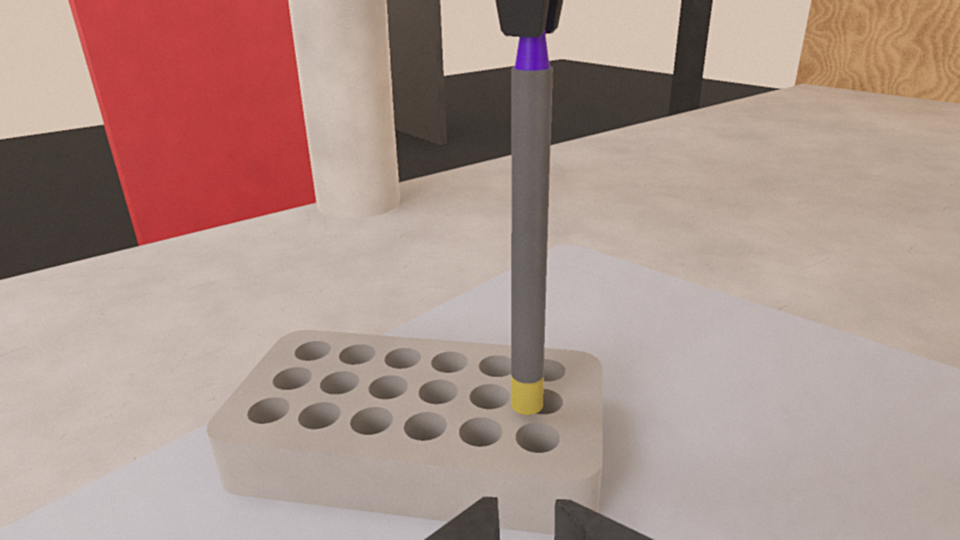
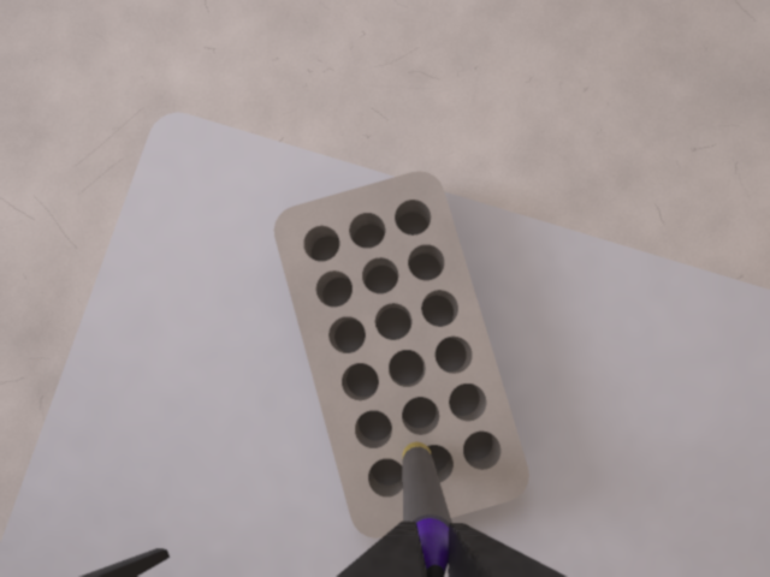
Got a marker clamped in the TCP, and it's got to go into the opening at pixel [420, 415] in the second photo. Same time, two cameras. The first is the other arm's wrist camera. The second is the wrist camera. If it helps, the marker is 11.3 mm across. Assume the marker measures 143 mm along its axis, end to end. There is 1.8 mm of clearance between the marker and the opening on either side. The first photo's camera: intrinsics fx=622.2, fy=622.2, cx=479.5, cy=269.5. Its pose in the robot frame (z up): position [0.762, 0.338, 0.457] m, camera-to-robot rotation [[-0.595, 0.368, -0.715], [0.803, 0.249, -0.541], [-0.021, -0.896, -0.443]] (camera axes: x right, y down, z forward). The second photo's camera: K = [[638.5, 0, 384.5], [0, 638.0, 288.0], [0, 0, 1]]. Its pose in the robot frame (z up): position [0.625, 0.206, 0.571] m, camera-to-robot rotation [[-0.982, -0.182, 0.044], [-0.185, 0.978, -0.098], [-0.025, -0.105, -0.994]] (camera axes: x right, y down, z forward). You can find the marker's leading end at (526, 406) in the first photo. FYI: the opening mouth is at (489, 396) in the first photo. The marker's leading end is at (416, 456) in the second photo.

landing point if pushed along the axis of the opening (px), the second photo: (416, 455)
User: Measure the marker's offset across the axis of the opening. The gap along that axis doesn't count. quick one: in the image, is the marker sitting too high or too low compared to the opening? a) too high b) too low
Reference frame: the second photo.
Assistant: b
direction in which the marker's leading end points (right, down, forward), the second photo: [0.03, 0.10, 0.99]
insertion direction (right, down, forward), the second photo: [0.03, 0.10, 0.99]
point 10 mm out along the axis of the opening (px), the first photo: (489, 374)
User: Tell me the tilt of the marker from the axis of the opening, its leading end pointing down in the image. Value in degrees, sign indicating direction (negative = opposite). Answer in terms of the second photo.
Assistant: 0
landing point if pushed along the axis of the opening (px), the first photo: (526, 410)
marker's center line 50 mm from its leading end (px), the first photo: (528, 282)
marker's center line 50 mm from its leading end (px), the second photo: (420, 480)
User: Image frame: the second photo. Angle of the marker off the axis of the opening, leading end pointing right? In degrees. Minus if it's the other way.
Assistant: 0
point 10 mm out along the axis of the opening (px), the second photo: (421, 418)
